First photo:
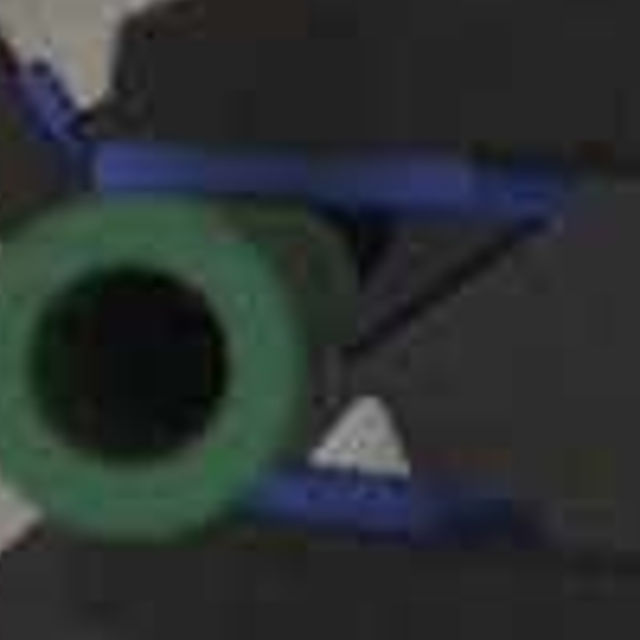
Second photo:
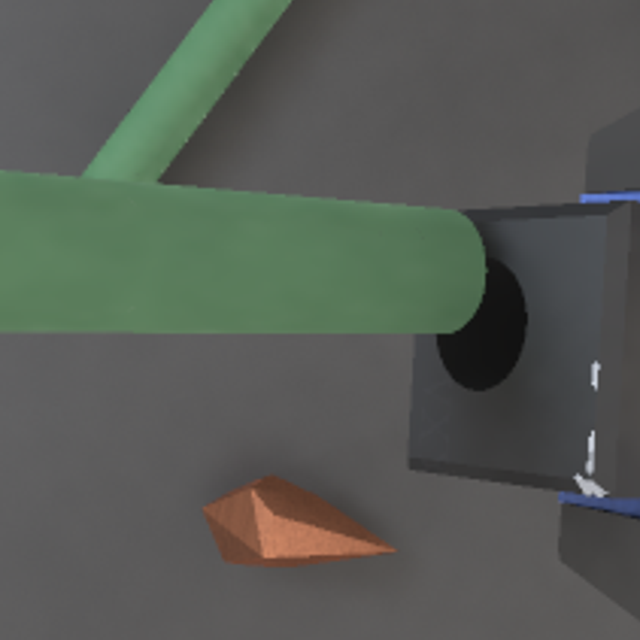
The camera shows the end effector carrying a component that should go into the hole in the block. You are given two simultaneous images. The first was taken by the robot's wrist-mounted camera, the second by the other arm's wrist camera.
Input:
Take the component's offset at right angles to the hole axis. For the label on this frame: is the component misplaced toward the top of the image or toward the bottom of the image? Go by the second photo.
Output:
Top

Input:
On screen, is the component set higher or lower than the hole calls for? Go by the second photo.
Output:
higher

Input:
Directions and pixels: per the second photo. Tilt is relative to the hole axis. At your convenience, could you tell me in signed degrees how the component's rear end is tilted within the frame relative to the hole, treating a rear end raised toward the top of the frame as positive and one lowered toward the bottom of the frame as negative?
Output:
-3°

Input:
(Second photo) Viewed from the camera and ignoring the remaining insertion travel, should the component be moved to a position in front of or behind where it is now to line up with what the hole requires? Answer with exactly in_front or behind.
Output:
in_front

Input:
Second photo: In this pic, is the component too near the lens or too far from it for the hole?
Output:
Too far
